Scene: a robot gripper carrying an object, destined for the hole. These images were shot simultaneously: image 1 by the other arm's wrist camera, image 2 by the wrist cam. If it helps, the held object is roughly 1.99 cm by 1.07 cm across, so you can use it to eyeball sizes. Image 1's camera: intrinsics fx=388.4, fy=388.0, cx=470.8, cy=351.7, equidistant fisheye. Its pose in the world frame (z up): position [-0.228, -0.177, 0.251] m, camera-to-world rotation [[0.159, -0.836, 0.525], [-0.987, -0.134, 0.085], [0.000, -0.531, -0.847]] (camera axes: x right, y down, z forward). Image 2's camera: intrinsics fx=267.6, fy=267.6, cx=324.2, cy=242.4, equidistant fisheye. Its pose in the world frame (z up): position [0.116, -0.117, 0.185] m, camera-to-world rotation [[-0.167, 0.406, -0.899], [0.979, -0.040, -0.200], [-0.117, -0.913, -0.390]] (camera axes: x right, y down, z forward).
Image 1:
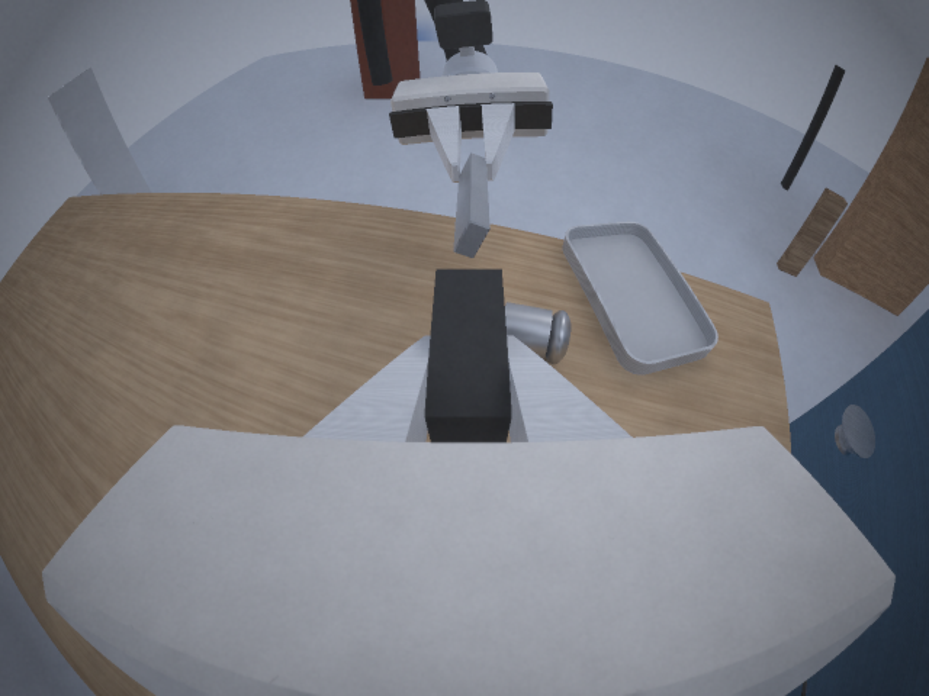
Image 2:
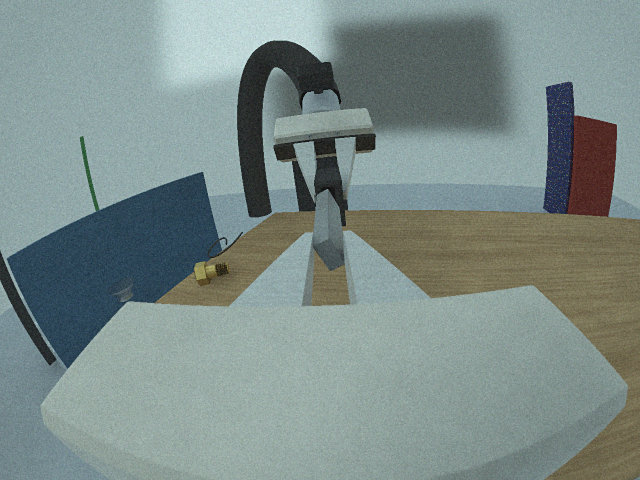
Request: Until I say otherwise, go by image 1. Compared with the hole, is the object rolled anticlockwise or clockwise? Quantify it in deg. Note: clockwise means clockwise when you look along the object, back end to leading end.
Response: 24° anticlockwise
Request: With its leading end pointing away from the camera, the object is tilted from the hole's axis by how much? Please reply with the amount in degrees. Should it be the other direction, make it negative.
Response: -3
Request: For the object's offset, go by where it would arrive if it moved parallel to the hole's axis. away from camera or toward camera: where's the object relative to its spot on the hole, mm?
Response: toward camera, 6.8 mm
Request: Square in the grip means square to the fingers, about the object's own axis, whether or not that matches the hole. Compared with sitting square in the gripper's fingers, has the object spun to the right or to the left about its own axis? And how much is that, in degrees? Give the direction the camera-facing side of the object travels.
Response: 28° right
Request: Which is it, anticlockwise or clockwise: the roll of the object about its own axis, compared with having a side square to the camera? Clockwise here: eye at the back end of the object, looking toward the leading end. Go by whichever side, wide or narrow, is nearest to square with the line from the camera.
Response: anticlockwise
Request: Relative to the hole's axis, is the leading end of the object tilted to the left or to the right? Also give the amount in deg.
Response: 0°
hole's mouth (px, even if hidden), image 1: (472, 294)
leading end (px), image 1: (471, 240)
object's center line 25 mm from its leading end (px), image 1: (471, 213)
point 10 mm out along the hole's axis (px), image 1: (472, 278)
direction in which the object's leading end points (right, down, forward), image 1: [-0.01, 0.78, -0.62]
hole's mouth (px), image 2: (328, 199)
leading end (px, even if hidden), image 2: (328, 201)
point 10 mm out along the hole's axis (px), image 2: (328, 202)
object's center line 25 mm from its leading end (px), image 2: (328, 213)
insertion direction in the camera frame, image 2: [0.00, -0.45, 0.90]
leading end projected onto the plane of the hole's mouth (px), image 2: (327, 192)
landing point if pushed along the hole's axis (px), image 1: (471, 283)
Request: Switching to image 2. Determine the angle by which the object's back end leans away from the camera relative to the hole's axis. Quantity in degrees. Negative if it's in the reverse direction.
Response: +3
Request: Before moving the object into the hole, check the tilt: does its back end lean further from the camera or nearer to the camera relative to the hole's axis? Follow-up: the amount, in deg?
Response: 3° further
